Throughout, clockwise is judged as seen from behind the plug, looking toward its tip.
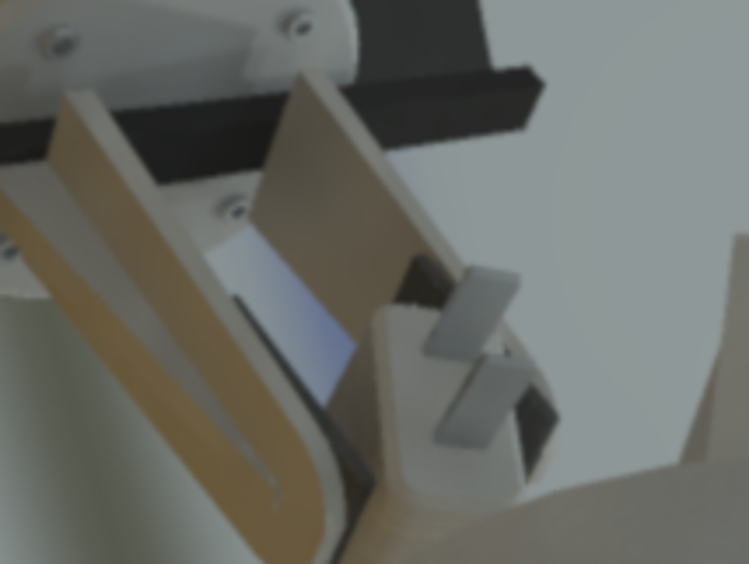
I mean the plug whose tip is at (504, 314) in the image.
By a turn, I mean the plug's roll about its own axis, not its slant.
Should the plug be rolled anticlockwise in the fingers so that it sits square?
No
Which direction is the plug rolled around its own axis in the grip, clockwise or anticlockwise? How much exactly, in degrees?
Anticlockwise, 27°
